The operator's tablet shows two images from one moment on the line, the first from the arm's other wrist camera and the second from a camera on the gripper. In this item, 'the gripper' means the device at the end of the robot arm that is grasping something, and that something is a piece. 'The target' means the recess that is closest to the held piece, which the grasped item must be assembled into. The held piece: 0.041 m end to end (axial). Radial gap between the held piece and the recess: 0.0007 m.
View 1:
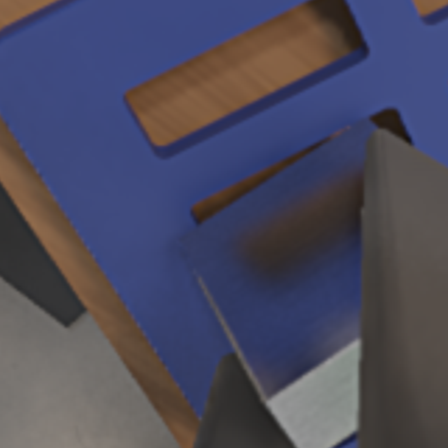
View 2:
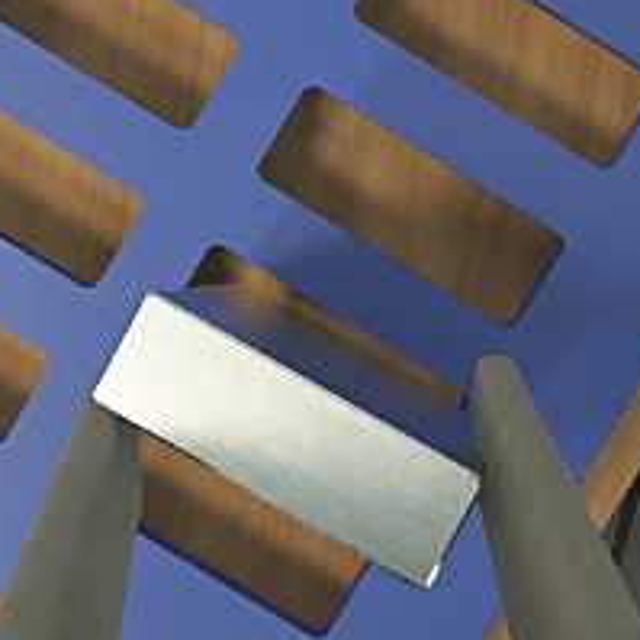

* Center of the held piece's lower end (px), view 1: (288, 203)
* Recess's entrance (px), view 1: (307, 187)
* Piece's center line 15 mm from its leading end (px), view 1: (324, 250)
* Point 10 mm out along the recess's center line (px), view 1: (321, 221)
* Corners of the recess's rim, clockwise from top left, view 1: (186, 208), (394, 103), (424, 168), (222, 269)
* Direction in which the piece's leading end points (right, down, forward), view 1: [-0.34, -0.33, 0.88]
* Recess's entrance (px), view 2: (315, 364)
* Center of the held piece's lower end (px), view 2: (336, 394)
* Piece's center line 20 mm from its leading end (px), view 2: (314, 413)
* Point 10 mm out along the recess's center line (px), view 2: (316, 379)
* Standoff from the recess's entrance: 3.5 mm
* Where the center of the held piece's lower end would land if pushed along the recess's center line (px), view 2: (335, 389)
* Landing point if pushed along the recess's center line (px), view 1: (284, 191)
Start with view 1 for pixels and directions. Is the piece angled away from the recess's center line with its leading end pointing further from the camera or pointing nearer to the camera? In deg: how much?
0.7° further
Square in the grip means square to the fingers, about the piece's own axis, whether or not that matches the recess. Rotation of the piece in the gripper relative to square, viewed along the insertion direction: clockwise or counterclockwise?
Clockwise
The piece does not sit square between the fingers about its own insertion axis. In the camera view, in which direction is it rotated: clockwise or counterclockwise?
Clockwise
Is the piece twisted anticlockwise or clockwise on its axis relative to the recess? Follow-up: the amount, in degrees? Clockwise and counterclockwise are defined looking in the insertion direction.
2.8° anticlockwise
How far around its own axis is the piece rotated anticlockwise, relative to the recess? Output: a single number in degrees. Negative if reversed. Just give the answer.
2.8
